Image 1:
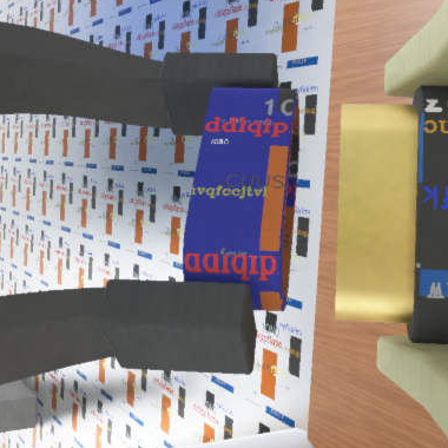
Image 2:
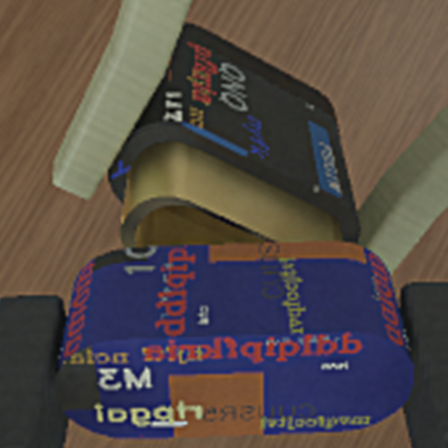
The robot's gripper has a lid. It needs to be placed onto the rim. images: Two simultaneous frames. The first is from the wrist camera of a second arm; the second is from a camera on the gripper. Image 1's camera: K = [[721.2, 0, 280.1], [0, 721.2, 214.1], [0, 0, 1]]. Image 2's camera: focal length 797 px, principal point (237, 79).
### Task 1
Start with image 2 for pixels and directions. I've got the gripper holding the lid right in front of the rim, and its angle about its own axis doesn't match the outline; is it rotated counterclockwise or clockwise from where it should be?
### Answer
It's rotated 34° counterclockwise from where it should be.
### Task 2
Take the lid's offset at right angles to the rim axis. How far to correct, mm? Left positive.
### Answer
-1.3 mm
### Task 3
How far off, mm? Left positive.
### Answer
1.3 mm
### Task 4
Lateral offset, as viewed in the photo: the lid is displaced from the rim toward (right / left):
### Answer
Left
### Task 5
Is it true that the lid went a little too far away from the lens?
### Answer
No
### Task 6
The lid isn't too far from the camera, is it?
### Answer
No, it isn't.
